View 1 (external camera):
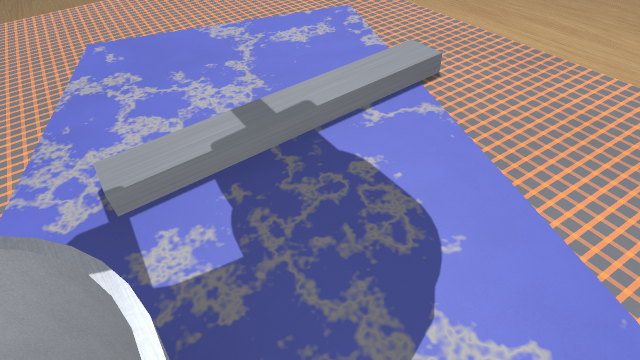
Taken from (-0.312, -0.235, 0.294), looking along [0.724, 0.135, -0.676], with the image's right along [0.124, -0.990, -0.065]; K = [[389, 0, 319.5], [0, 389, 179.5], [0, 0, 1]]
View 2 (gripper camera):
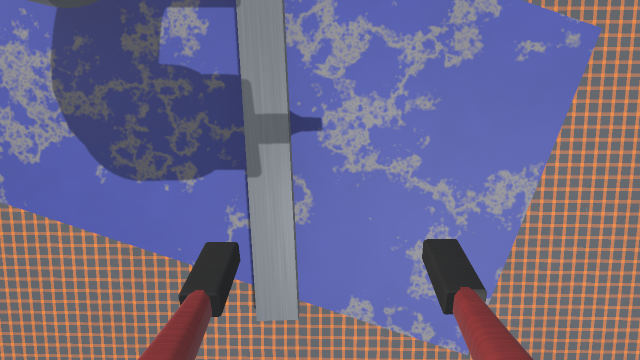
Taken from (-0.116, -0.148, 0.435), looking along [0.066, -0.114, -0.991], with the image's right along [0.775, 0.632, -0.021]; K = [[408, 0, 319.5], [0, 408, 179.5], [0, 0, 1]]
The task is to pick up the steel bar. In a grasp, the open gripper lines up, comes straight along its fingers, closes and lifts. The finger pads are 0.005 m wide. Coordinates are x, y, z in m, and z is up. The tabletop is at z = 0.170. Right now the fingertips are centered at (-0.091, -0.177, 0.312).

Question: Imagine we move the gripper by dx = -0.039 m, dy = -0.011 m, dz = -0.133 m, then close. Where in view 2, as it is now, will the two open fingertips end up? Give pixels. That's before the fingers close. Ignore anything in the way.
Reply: (226, 163) and (316, 161)

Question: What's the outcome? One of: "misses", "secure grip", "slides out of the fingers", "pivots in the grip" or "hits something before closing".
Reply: secure grip

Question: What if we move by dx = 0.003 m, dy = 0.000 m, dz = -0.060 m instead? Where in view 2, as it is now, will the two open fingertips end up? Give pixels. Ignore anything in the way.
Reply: (273, 216) and (397, 214)
